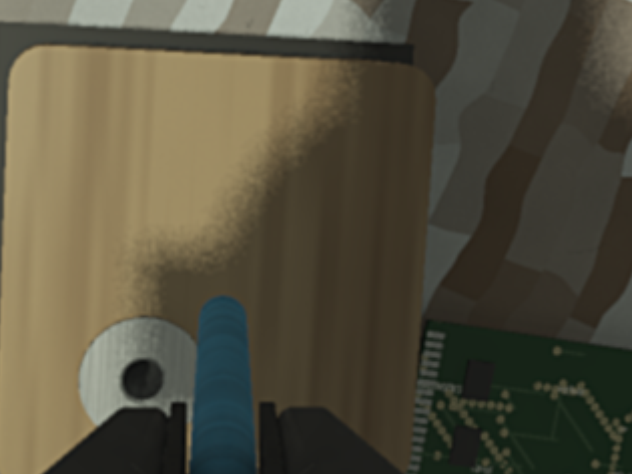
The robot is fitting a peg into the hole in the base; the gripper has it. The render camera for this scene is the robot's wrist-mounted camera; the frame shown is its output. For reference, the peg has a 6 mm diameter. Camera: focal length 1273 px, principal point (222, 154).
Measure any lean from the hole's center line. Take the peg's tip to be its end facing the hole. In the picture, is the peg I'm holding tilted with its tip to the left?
No
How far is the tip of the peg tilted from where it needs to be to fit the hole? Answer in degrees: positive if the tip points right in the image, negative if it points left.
+8.3°
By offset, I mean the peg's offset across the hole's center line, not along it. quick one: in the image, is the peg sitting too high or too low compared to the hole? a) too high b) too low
a
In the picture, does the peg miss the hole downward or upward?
It misses upward in the picture.
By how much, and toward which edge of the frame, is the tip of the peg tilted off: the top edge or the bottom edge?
2.2° toward the top edge
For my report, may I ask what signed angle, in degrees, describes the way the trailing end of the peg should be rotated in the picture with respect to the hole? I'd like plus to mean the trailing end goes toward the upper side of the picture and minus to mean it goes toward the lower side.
+2.2°
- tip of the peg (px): (222, 318)
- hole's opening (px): (143, 380)
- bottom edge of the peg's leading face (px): (222, 341)
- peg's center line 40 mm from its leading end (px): (222, 432)
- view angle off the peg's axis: 15.3°
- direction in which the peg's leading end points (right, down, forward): [0.00, -0.14, 0.99]
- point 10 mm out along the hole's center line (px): (148, 399)
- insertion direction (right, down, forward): [-0.14, -0.10, 0.98]
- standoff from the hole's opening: 38.9 mm
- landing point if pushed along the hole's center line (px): (186, 261)
